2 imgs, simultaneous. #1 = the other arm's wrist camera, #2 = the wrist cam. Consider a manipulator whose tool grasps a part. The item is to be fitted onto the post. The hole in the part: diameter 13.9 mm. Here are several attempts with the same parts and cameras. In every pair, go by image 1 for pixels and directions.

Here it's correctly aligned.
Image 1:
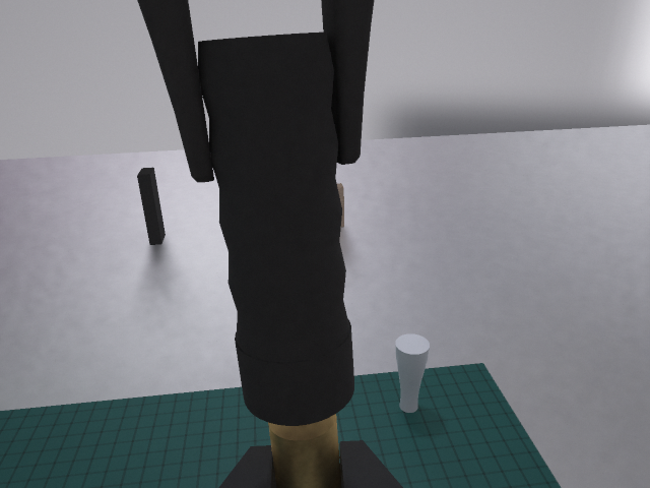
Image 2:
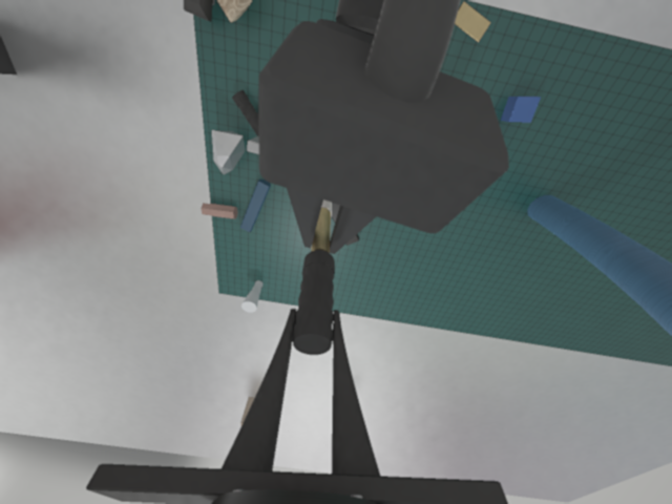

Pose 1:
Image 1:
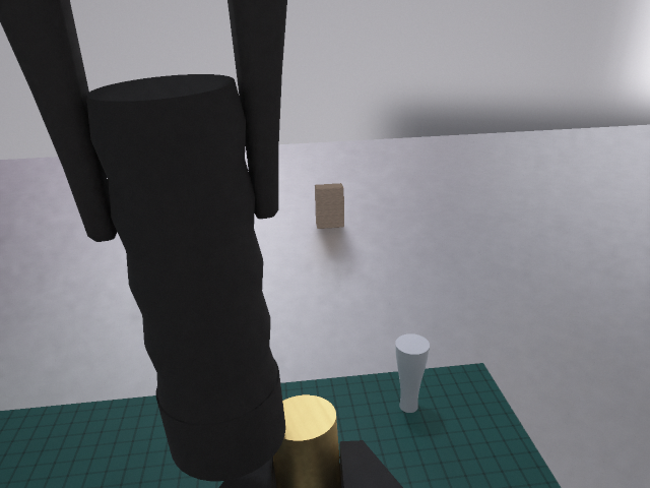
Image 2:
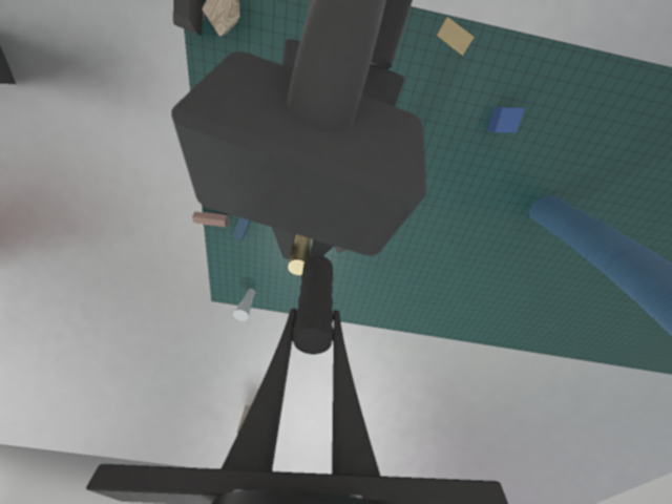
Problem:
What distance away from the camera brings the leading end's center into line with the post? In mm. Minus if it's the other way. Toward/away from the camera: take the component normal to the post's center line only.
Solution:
2.8

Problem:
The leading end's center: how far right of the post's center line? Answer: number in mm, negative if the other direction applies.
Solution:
-14.1

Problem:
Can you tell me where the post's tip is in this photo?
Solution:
(302, 416)

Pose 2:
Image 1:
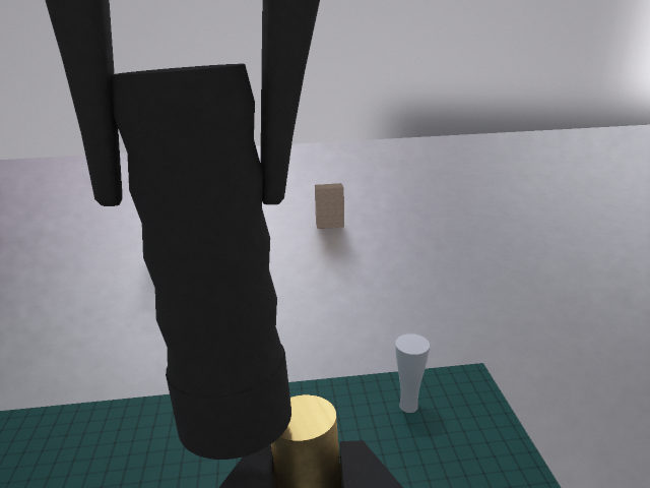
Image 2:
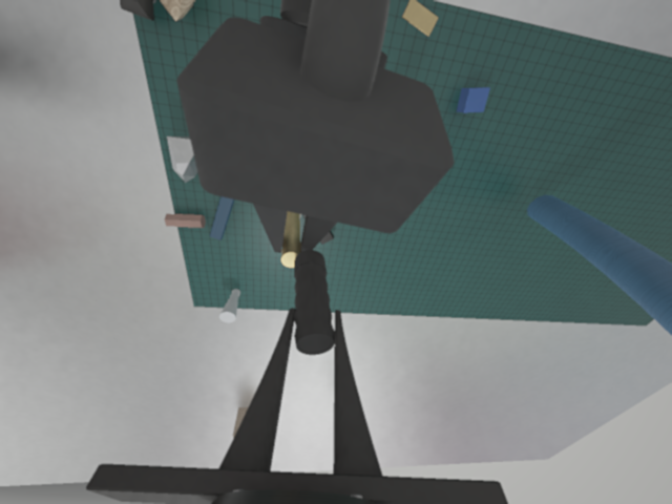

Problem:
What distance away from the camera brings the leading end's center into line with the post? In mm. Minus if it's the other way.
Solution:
0.9

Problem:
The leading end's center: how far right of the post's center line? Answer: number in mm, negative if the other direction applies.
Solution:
-12.6

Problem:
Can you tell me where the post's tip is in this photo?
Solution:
(302, 416)
